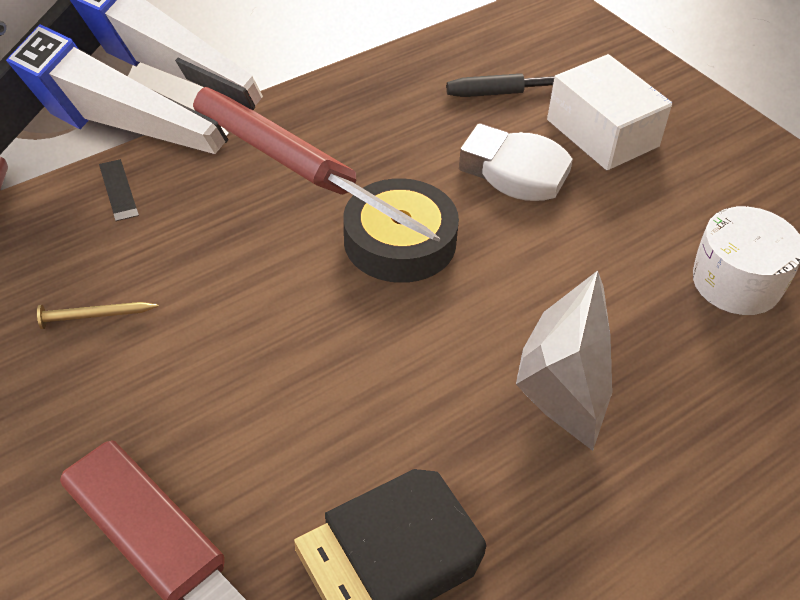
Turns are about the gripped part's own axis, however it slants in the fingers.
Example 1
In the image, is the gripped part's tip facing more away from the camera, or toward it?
toward
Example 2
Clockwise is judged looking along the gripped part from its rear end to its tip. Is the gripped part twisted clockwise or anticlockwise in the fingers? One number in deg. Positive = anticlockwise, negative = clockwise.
-25.4
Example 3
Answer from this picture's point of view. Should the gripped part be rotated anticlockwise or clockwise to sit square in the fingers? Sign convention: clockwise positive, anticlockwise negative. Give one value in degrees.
25.4
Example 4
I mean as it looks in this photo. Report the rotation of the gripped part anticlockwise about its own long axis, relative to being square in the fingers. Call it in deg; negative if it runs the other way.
25.4
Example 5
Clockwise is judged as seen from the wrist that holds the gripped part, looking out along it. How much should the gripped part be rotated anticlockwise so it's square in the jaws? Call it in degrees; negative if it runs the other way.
25.4
